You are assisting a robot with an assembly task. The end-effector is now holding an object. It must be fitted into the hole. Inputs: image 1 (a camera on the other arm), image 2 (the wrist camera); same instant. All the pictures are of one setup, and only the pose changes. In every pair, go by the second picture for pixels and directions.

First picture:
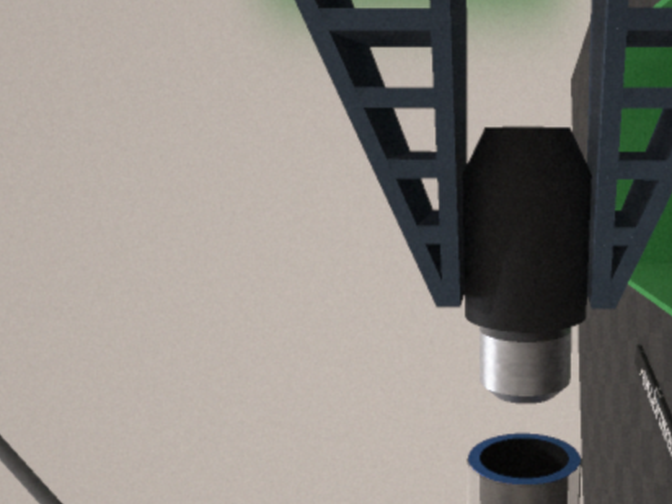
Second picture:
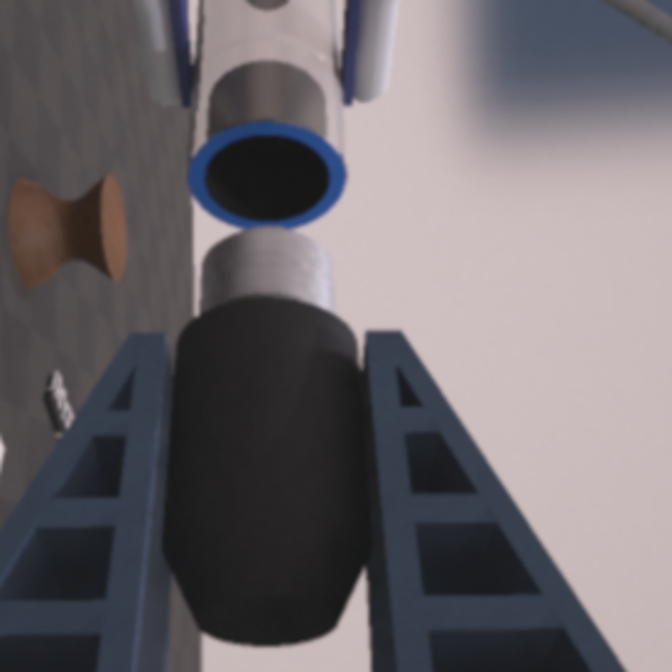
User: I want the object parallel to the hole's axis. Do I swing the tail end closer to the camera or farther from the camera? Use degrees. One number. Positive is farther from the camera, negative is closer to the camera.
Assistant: 0.0
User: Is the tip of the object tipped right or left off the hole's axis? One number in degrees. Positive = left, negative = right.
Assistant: 0.0
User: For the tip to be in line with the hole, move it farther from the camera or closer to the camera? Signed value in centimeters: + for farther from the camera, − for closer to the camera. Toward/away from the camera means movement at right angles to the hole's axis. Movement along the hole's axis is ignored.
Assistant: 0.00
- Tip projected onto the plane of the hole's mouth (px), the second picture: (267, 180)
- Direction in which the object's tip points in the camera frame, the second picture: [-0.01, -0.77, 0.64]
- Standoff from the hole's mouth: 1.27 cm

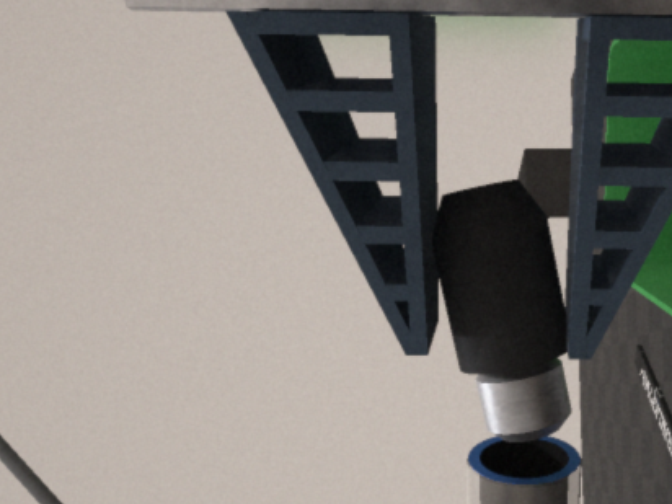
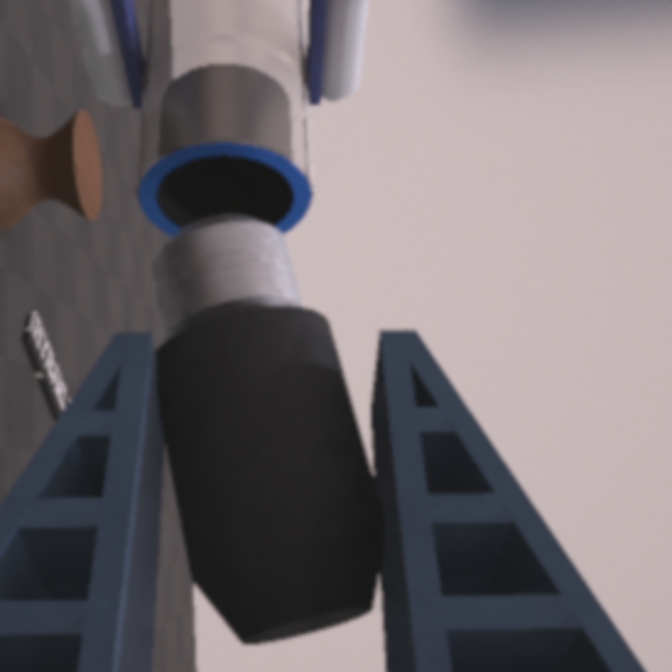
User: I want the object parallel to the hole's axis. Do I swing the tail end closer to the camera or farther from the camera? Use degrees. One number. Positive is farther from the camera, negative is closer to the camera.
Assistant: -6.4
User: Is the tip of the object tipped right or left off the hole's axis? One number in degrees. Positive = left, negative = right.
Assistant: +12.5
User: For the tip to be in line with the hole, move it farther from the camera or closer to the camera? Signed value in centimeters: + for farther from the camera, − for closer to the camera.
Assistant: -0.25
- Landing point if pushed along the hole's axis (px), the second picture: (215, 211)
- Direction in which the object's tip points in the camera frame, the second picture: [-0.23, -0.87, 0.44]
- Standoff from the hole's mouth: 0.41 cm

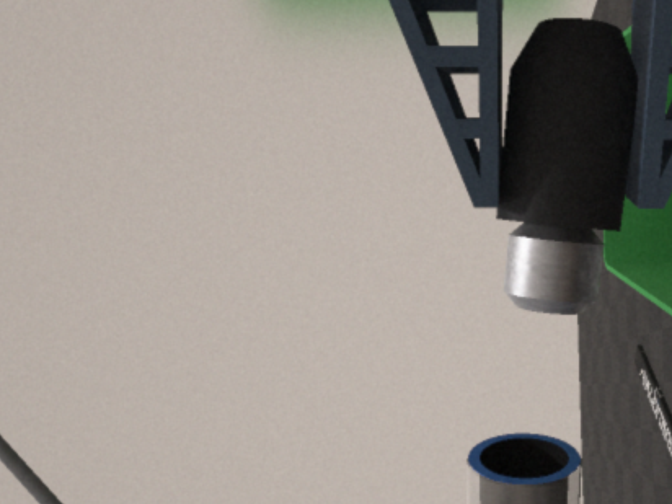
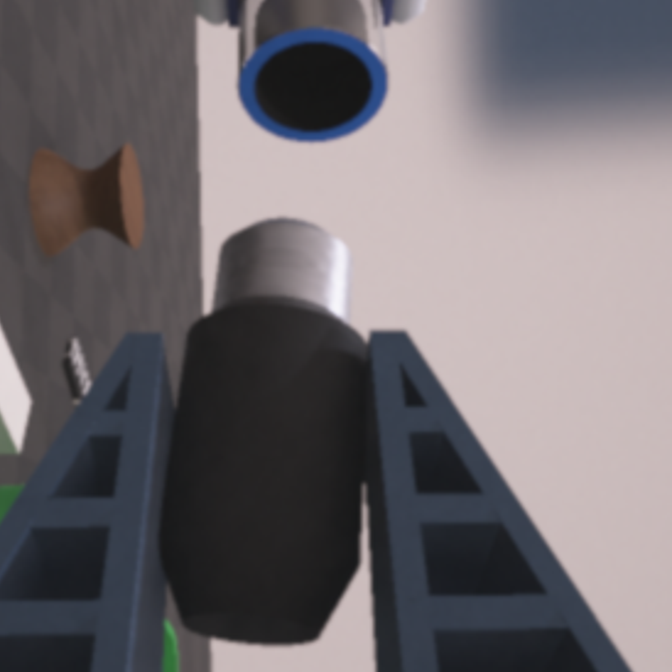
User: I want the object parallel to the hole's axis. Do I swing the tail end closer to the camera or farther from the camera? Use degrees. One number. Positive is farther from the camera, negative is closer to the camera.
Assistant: -7.4
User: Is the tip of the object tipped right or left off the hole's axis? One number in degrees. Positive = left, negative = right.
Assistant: -5.5
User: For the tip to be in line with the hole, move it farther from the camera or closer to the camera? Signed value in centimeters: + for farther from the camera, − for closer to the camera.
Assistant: +0.02
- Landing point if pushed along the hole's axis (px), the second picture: (284, 88)
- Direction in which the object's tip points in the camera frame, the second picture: [0.08, -0.84, 0.53]
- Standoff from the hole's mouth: 2.78 cm

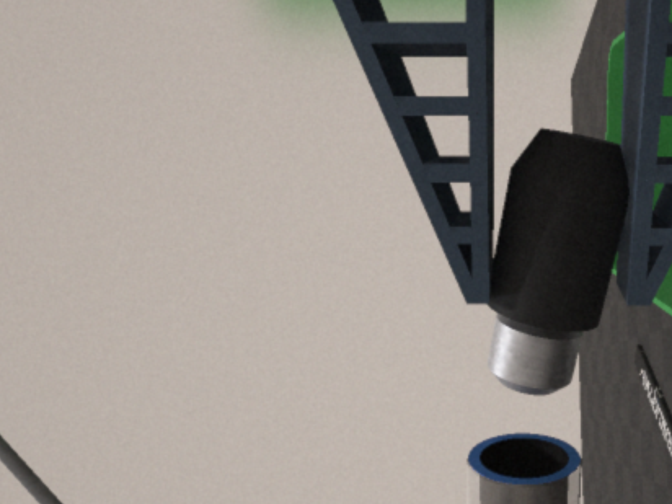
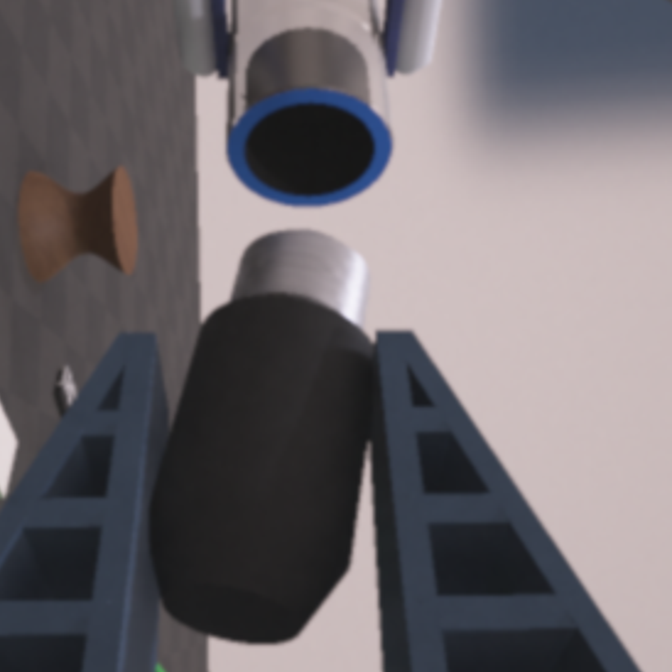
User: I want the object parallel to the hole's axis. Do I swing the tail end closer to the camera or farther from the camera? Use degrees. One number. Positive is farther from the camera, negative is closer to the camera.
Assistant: +1.9
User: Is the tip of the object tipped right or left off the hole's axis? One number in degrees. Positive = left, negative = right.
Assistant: -10.7
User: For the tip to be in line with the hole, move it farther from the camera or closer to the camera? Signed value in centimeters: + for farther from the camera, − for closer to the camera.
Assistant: -0.65
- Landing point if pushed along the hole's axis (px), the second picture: (305, 188)
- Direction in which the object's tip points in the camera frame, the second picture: [0.18, -0.74, 0.65]
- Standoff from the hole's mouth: 1.20 cm

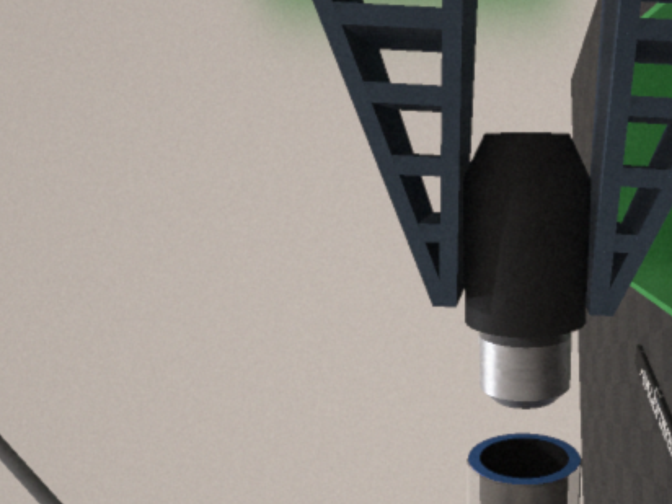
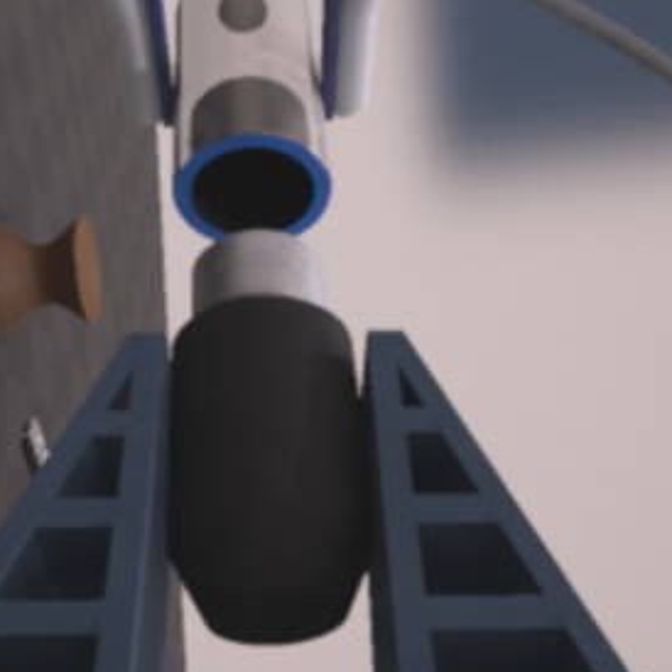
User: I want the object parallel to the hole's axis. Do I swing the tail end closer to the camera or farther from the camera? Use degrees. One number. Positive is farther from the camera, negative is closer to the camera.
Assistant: 0.0
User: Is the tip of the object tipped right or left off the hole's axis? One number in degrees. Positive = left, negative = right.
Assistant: +0.1
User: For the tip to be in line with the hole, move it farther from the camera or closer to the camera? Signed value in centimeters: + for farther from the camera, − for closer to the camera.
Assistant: +0.02
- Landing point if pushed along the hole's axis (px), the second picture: (252, 192)
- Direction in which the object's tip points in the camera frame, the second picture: [-0.06, -0.74, 0.67]
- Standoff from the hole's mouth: 1.18 cm
